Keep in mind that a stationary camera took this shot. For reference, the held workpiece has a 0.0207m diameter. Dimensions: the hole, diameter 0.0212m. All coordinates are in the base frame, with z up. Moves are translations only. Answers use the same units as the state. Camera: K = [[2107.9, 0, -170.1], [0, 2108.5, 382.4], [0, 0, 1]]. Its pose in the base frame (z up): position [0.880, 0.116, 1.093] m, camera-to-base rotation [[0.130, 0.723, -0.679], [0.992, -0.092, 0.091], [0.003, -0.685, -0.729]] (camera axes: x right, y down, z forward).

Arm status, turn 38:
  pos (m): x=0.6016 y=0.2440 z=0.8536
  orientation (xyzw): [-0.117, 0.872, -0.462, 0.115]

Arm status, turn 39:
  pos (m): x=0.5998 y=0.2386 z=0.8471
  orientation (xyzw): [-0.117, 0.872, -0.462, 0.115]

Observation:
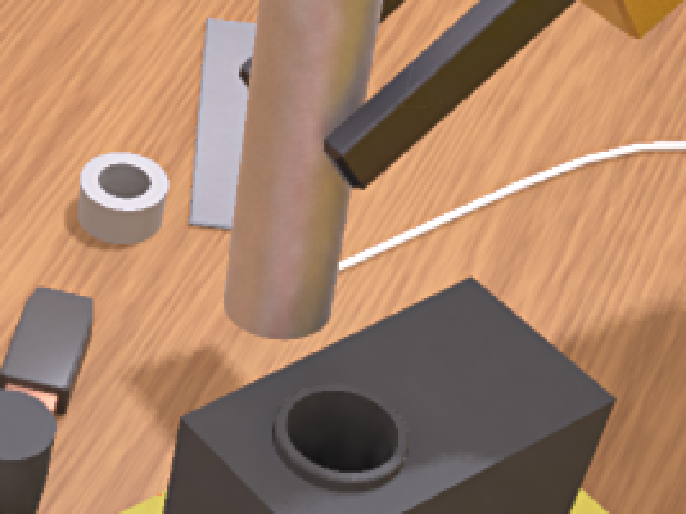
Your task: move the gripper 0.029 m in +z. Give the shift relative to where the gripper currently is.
x=0.0000 y=0.0000 z=0.0290
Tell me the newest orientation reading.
[-0.117, 0.872, -0.462, 0.115]
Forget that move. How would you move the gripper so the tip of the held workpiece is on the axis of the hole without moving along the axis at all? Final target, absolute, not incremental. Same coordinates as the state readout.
x=0.6238 y=0.2463 z=0.8471
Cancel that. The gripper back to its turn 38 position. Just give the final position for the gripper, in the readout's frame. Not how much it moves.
x=0.6016 y=0.2440 z=0.8536
